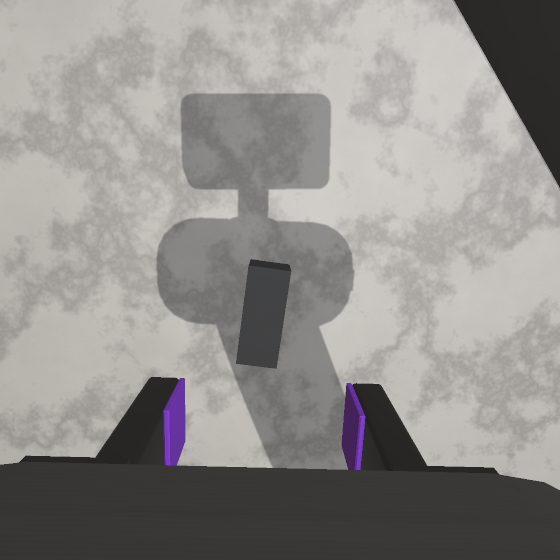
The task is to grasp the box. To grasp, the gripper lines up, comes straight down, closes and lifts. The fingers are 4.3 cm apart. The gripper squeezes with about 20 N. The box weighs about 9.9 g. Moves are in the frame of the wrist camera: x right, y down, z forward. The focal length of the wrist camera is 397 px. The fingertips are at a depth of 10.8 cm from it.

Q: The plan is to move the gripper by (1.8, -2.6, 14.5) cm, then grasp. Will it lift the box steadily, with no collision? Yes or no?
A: No
